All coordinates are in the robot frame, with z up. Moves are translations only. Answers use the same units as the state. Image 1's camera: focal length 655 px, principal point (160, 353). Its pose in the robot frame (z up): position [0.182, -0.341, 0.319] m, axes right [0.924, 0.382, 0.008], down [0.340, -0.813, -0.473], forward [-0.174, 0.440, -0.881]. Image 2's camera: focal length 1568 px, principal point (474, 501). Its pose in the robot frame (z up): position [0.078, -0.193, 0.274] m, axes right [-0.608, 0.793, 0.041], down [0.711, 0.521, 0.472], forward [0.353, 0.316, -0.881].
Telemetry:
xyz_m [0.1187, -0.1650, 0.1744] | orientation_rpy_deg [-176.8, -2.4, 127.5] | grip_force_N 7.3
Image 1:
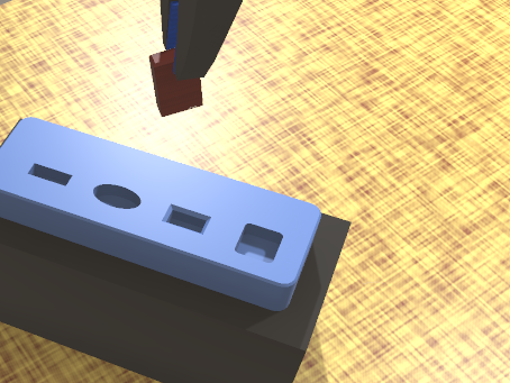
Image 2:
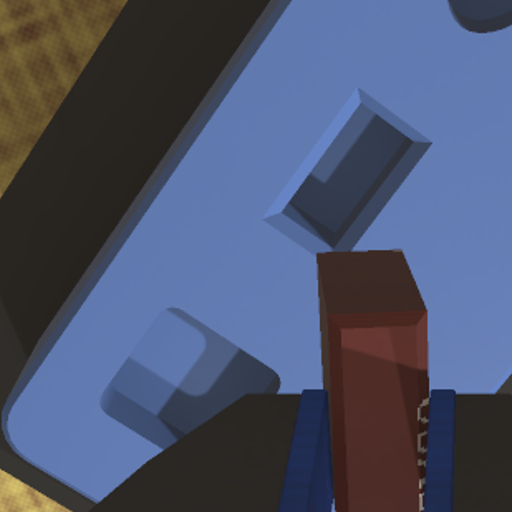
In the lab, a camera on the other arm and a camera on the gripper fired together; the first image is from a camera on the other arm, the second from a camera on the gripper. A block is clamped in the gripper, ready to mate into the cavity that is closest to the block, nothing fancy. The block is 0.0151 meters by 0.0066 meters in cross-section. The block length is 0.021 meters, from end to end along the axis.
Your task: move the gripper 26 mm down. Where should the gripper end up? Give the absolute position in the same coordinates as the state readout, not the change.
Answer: [0.1187, -0.1650, 0.1484]
